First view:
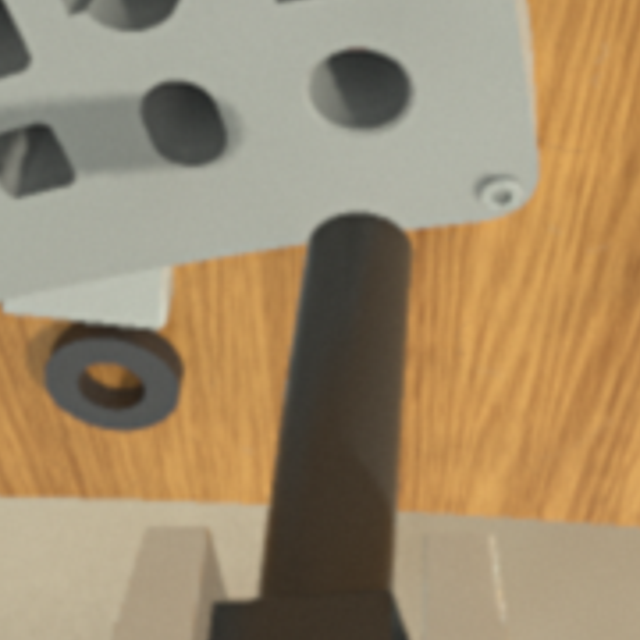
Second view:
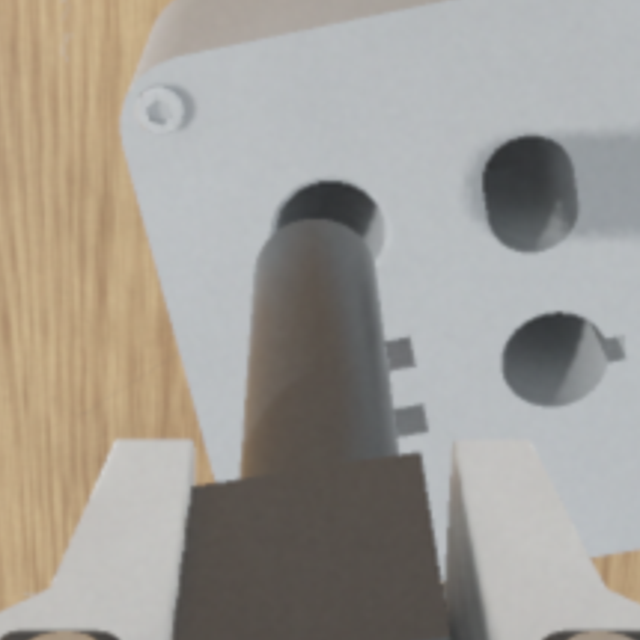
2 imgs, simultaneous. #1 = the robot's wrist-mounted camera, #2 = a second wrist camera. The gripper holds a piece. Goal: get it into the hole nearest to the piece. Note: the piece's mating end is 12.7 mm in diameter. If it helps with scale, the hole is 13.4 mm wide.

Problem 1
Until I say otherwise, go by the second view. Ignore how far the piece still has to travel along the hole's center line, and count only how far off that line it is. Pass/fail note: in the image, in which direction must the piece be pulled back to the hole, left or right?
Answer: Right
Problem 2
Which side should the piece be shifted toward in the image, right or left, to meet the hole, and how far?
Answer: Right, 1.9 mm
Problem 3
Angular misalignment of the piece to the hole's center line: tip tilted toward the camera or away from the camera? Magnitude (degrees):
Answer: 0°
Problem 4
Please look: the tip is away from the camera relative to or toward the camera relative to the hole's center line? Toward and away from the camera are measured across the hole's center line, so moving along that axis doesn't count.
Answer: toward
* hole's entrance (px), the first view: x=358, y=92
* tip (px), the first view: x=359, y=252
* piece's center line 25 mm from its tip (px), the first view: x=342, y=411
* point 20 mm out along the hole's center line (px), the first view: x=344, y=183
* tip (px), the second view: x=315, y=276
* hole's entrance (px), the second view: x=330, y=234
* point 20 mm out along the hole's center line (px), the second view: x=334, y=301
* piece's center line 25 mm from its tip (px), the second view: x=318, y=388
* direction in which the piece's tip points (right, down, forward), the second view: [0.00, -0.44, 0.90]
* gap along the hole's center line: 26.2 mm
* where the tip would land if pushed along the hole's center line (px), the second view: x=312, y=190
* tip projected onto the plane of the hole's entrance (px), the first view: x=375, y=127
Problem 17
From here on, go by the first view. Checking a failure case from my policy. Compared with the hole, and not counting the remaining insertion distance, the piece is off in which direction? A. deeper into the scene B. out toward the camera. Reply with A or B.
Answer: A
